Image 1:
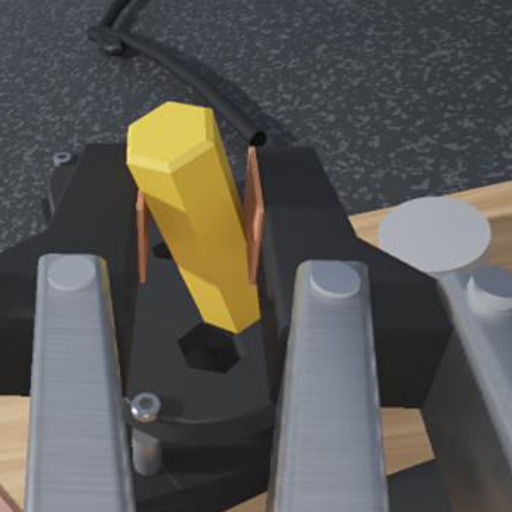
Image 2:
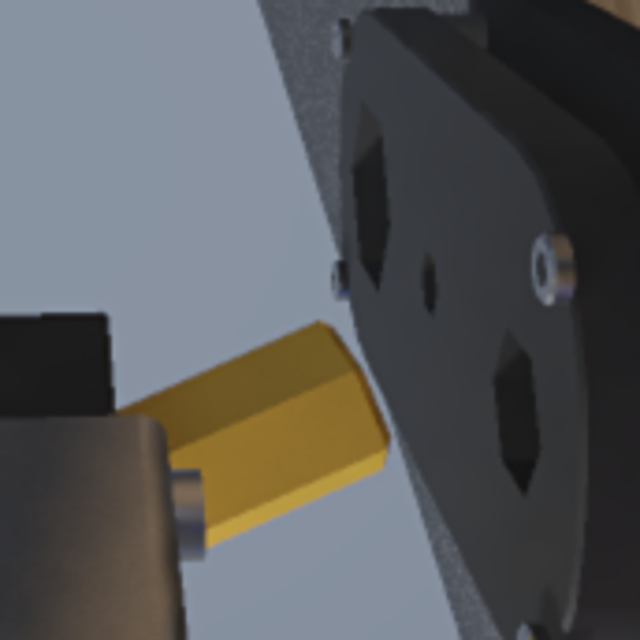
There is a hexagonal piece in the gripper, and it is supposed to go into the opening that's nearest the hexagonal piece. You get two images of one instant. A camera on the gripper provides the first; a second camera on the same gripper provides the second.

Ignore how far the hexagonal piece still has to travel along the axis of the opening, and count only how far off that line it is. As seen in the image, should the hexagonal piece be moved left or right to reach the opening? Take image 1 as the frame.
Left
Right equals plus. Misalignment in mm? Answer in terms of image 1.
3.4 mm
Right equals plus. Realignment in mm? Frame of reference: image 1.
-3.4 mm
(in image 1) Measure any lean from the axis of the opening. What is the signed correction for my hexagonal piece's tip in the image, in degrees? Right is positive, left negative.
-14°
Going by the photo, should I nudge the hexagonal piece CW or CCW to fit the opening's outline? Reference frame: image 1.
Nudge it 19° CCW.
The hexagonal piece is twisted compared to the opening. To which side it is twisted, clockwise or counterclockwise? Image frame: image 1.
Clockwise
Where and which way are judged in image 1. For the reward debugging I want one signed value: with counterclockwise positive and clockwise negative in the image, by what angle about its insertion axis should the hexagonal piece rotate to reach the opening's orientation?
19°
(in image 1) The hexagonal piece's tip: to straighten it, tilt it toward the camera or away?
Toward, by 17°.
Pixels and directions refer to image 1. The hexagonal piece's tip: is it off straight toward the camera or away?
Away, by 17°.
